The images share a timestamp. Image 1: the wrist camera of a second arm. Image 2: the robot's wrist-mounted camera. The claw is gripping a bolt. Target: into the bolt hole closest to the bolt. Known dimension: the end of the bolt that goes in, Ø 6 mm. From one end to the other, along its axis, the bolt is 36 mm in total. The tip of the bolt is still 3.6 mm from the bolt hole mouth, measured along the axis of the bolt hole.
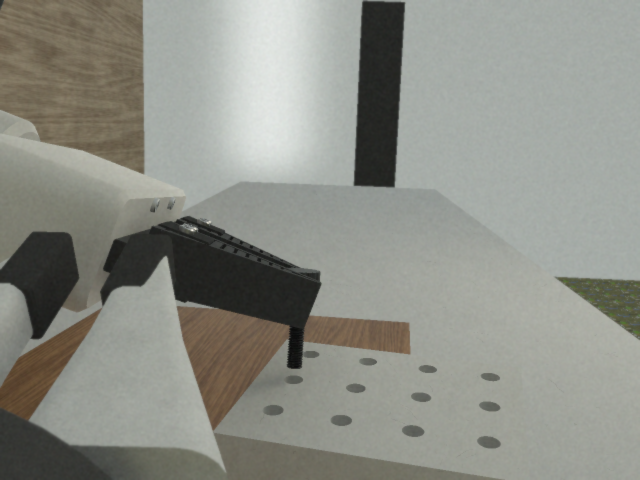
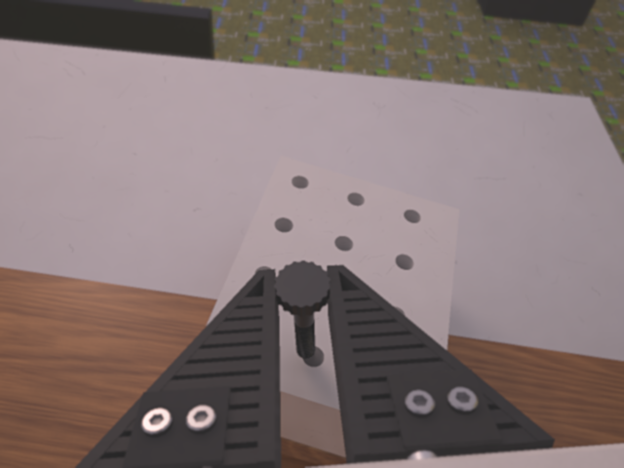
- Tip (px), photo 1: [294, 367]
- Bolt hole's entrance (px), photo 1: [293, 379]
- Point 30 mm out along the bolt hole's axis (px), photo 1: [294, 302]
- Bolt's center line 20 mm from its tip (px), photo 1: [297, 313]
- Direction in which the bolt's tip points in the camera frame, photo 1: [-0.07, 1.00, 0.07]
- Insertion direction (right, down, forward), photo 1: [-0.02, 0.97, 0.25]
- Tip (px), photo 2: [305, 350]
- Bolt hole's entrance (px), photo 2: [313, 356]
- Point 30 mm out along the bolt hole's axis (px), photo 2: [331, 310]
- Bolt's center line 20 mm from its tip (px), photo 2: [304, 316]
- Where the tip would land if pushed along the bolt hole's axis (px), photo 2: [304, 355]
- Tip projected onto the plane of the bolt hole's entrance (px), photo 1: [294, 376]
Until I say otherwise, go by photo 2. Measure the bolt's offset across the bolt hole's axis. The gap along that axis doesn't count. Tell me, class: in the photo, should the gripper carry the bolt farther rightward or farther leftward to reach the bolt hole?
It should carry it farther rightward.
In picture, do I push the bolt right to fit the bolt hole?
Yes
